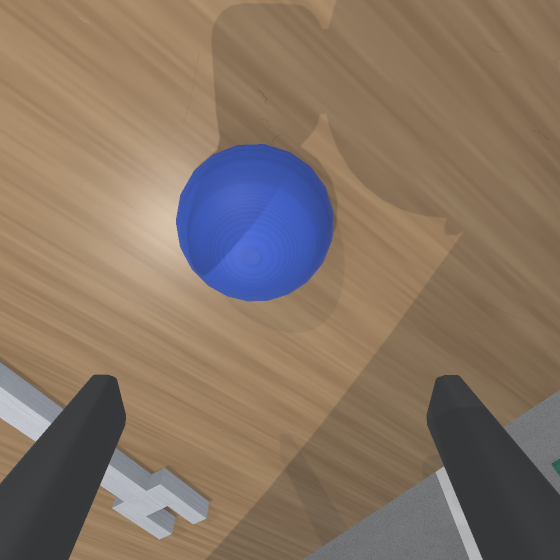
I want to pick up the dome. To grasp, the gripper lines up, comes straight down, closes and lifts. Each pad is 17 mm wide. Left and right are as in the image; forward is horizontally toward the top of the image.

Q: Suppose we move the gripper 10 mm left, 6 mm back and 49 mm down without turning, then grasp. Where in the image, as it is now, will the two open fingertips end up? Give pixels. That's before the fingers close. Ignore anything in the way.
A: (145, 307) and (353, 308)

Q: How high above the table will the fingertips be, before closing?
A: 17 mm

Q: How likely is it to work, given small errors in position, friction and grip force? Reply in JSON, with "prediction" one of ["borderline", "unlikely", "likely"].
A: {"prediction": "unlikely"}

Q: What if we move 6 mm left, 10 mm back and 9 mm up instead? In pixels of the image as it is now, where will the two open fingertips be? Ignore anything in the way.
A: (90, 457) and (409, 457)
